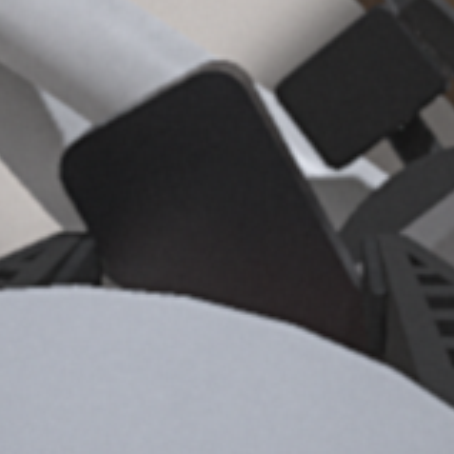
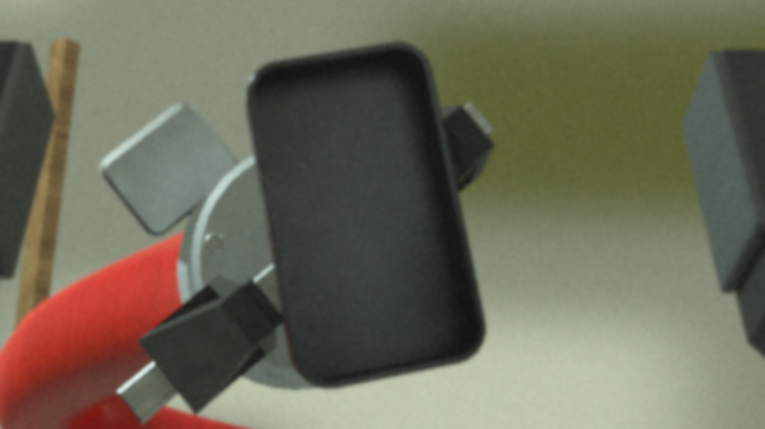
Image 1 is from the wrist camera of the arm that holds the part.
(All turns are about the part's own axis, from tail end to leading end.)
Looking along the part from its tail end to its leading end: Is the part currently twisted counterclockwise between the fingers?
Yes
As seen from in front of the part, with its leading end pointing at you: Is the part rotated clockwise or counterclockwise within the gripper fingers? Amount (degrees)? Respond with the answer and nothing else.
29 degrees clockwise
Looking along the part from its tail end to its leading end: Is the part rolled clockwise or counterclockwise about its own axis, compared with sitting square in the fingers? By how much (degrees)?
29 degrees counterclockwise
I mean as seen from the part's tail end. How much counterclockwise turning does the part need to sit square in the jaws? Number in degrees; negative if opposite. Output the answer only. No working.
-29
